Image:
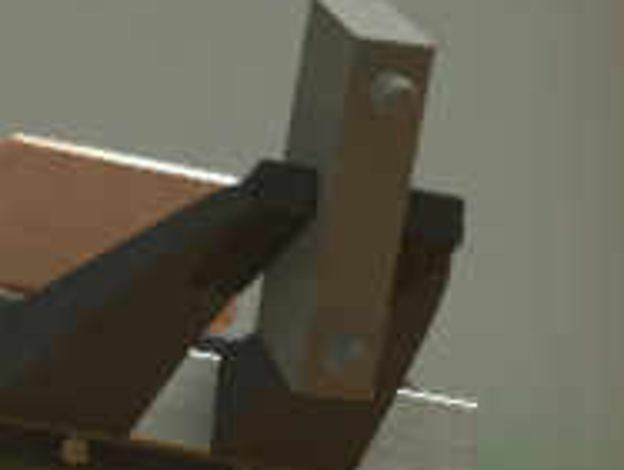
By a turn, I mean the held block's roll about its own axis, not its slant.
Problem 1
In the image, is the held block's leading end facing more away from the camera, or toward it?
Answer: toward
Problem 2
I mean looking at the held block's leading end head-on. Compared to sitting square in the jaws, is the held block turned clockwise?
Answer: no
